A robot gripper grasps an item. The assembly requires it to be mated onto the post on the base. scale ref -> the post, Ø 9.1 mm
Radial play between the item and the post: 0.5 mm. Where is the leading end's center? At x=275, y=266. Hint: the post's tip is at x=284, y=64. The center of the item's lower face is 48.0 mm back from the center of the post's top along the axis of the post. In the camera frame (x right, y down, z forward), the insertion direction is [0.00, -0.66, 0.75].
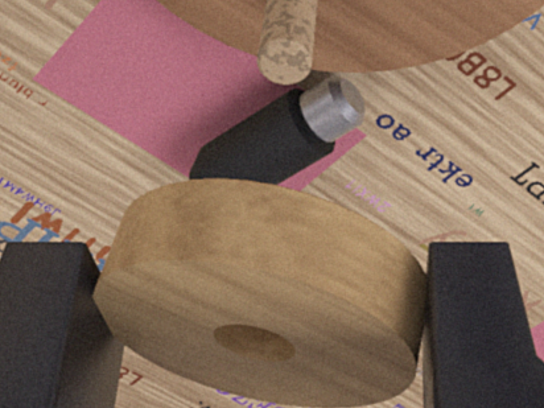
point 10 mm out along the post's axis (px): x=279, y=100
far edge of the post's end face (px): x=281, y=83
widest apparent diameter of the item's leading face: 315 px
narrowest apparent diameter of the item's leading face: 143 px

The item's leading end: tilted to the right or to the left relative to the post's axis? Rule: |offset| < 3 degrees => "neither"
right

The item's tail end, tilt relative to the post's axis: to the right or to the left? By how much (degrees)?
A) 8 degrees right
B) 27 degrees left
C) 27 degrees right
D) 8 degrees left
D

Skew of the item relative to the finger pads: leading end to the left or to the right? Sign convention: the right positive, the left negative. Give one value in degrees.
10

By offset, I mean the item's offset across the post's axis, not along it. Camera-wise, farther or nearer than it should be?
Nearer

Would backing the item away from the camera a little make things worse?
No
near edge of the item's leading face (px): x=278, y=184
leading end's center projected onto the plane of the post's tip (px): x=298, y=53

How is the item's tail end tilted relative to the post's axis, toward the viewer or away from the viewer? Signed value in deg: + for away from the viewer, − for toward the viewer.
16
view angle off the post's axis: 35 degrees
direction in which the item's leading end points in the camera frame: [0.18, -0.82, 0.55]
